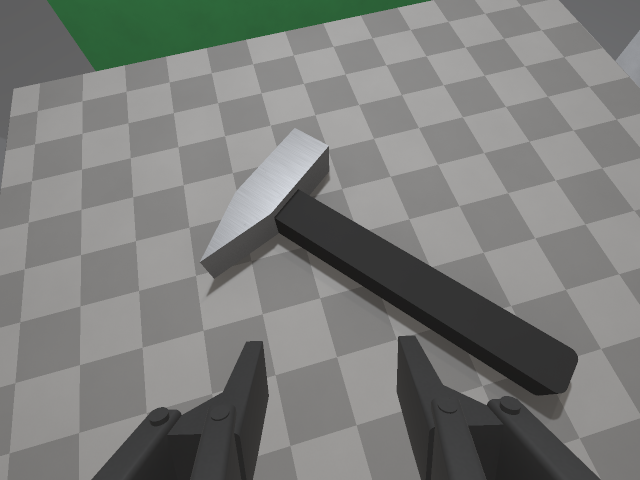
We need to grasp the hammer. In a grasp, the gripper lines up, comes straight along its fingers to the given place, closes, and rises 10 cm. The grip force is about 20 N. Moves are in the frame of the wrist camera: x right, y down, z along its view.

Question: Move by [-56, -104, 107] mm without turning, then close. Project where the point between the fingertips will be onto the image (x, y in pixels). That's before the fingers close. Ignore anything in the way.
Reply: [237, 144]

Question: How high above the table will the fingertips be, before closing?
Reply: 61 mm

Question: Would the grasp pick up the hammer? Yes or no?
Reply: No

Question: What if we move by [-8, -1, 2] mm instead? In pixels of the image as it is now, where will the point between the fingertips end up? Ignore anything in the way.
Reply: [307, 363]

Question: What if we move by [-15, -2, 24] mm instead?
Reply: [292, 342]

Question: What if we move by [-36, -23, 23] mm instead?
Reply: [240, 291]

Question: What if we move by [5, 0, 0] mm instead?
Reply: [346, 367]
